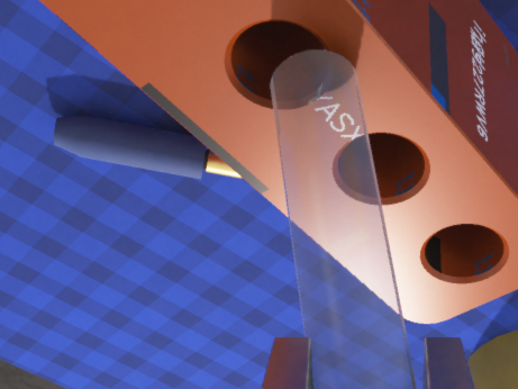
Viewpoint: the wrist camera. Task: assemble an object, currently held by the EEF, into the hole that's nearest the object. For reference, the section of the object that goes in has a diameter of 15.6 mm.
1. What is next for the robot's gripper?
Tilt the object's back end 10° left and 5° closer to the camera, pivoting on its tip. Move the object 6.2 mm left. Then slide it straight in.

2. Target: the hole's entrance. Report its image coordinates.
(279, 66)

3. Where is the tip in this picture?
(313, 79)

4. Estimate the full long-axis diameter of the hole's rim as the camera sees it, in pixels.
98 px

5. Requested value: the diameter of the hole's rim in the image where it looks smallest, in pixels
80 px

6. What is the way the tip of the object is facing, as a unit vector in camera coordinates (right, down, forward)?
[-0.14, -0.88, 0.45]

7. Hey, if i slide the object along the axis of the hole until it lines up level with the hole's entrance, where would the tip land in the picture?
(313, 70)

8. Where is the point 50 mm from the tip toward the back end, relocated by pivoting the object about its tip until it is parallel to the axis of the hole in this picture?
(298, 296)
